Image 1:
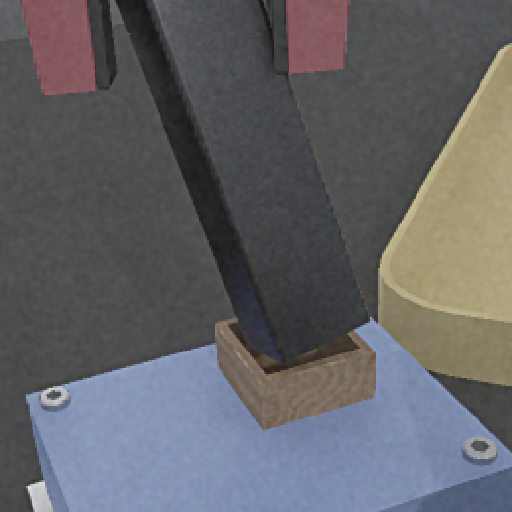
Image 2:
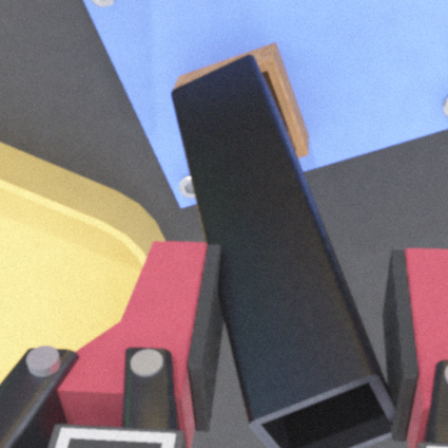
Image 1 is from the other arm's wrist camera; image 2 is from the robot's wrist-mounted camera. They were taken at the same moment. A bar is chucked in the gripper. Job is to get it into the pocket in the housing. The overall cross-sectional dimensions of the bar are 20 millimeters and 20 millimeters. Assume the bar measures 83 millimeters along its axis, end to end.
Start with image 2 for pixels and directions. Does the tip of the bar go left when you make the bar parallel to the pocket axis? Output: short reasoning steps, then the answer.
Tip at [227, 105]
50 mm back along its center line: [279, 268]
If it were straight, that would be at [197, 216]
The difference has a component of 93.4 px right
At about 5.72 px/mm, that's 93.4 / 5.72 = 16.3 mm
Its tail end leans asin(16.3 / 50) = 19° that way, so its tip points left
Answer: No
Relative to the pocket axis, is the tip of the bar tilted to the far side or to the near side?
Near side
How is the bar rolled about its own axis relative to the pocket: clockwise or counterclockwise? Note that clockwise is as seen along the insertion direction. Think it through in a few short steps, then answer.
Across its tip, its midline runs from [187, 124] to [268, 86]
Matched to the pocket, that would run from [186, 123] to [268, 88]
So it's rolled about 2° counterclockwise
Answer: Counterclockwise
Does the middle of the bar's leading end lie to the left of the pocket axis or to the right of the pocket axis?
Left
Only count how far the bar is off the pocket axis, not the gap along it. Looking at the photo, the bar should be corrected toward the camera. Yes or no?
No
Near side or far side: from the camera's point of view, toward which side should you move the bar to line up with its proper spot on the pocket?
Far side
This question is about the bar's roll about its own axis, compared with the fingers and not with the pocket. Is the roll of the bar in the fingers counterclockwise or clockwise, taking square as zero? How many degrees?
19° counterclockwise
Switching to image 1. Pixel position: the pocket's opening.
[292, 336]
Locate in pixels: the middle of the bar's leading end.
[307, 332]
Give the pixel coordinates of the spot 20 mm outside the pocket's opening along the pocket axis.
[289, 250]
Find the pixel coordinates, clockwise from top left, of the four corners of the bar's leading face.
[245, 344], [328, 304], [373, 320], [282, 364]
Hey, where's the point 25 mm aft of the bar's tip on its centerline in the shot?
[264, 215]
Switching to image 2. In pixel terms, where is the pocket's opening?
[240, 125]
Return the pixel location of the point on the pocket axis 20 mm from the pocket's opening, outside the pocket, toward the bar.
[232, 162]
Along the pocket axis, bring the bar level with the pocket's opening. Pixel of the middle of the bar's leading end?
[229, 97]
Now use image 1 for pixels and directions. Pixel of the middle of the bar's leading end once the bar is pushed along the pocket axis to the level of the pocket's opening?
[307, 353]
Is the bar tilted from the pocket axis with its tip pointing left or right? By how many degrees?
17° right
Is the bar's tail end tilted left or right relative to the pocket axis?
Left
